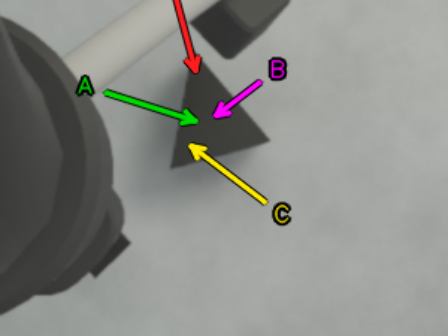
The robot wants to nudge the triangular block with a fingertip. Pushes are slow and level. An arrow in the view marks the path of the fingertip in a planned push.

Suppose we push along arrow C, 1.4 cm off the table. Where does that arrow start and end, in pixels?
From (264, 201) to (191, 146)

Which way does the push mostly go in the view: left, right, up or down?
left

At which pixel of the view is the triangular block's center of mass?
(208, 122)

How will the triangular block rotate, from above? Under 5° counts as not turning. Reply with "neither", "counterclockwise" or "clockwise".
clockwise
